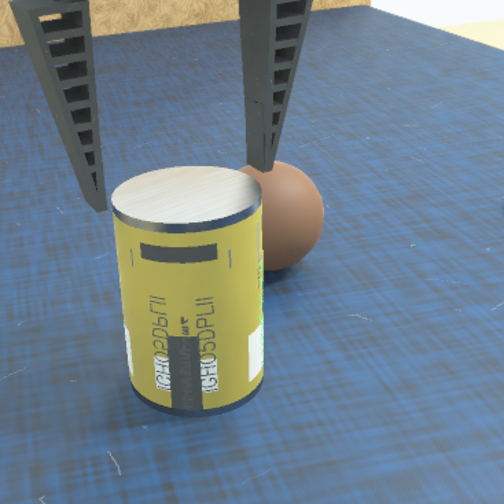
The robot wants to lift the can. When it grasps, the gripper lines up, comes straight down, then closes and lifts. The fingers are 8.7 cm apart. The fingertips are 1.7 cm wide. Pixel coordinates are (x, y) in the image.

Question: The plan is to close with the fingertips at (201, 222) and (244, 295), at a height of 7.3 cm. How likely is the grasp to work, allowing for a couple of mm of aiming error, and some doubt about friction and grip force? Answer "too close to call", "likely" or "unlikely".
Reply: likely
